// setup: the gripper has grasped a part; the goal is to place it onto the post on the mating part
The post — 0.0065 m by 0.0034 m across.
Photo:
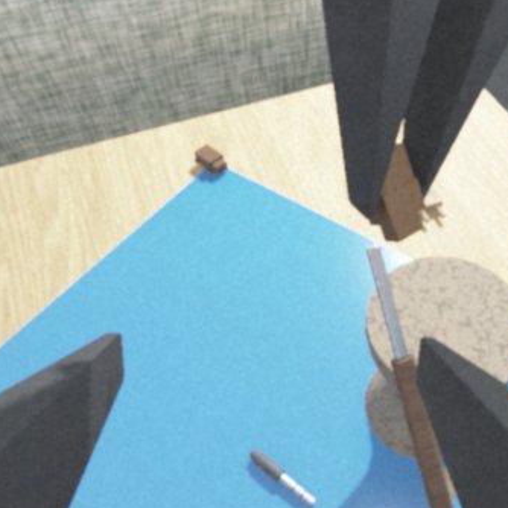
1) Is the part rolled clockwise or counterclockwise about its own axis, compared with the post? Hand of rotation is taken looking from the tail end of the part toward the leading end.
Counterclockwise
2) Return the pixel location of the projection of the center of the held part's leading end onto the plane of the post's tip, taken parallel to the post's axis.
[405, 240]
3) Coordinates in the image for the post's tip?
[372, 246]
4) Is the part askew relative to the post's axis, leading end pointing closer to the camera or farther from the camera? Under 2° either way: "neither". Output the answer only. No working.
Farther
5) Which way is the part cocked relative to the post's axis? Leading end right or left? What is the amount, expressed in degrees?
Right, 5°
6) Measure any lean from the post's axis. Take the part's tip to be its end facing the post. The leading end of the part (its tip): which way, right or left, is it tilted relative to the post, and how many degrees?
Right, 5°
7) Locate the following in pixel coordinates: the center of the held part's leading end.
[404, 235]
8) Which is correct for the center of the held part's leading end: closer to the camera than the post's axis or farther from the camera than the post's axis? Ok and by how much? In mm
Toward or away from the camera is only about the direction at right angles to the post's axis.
Can't tell exactly from this view: probably between 16 mm closer and 0 mm. I'd look again from closer, or from another side.
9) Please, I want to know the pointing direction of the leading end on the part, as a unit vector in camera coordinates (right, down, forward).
[0.36, 0.88, 0.31]
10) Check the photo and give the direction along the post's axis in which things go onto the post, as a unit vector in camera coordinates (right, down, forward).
[0.27, 0.94, 0.22]
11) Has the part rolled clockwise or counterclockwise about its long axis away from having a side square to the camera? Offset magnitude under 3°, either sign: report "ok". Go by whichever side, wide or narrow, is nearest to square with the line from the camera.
Counterclockwise
